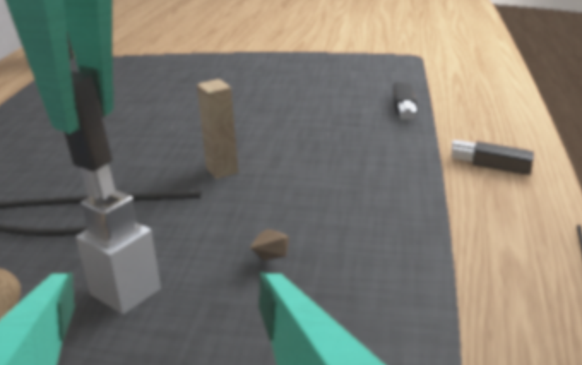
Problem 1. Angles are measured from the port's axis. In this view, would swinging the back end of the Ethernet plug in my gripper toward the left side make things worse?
Yes
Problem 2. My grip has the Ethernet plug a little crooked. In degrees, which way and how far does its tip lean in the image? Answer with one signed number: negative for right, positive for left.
-3°
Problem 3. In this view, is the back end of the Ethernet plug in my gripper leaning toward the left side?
Yes
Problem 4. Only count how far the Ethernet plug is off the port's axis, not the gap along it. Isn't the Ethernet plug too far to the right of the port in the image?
No
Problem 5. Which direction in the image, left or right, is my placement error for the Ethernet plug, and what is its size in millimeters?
Left, 1.5 mm
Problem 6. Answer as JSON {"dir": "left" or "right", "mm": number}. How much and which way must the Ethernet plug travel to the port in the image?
{"dir": "right", "mm": 1.5}
